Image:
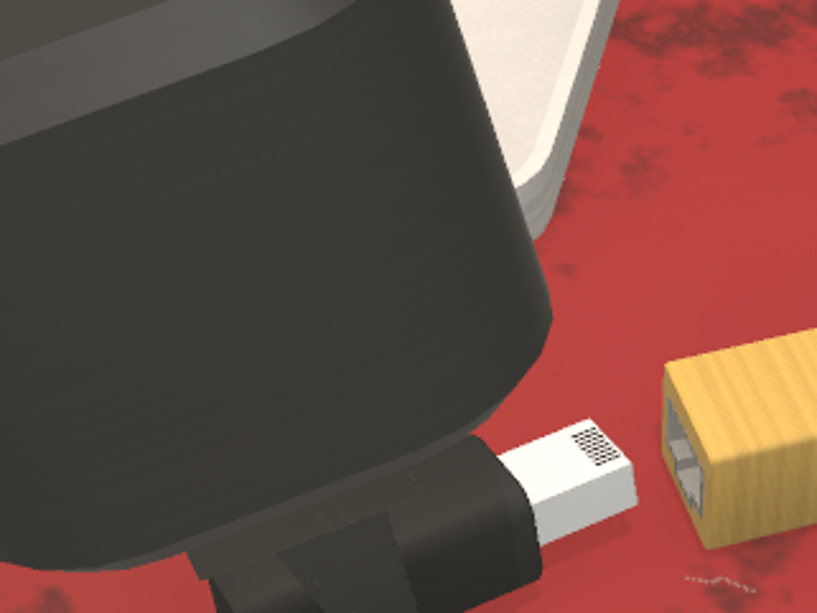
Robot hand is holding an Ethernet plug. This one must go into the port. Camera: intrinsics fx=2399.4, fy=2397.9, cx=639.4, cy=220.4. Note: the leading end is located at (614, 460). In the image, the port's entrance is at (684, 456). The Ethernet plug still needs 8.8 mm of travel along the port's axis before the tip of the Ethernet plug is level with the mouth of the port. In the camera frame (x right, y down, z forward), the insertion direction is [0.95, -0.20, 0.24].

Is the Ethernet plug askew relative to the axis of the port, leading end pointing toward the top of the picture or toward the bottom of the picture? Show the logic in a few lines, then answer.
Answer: Leading end at (614, 460)
30 mm back along its center line: (399, 550)
If it were straight, that would be at (384, 515)
The difference has a component of 37.3 px toward the bottom of the picture
At about 8.13 px/mm, that's 37.3 / 8.13 = 4.6 mm
Its back end leans asin(4.6 / 30) = 9° that way, so its leading end points toward the top of the picture
So: Up

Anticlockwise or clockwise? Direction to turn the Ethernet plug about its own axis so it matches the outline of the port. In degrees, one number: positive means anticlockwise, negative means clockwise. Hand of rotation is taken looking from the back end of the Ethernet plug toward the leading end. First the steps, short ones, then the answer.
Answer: Across its leading end, its midline runs from (610, 432) to (618, 487)
Matched to the port, that would run from (614, 437) to (614, 483)
So it's rolled about 13° anticlockwise
So: -13

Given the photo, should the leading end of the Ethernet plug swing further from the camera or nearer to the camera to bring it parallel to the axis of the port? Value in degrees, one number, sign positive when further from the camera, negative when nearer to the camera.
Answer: -6
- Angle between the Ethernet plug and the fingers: 82°
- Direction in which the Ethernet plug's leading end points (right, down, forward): [0.87, -0.33, 0.35]
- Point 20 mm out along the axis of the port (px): (534, 492)
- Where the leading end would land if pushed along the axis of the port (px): (679, 445)
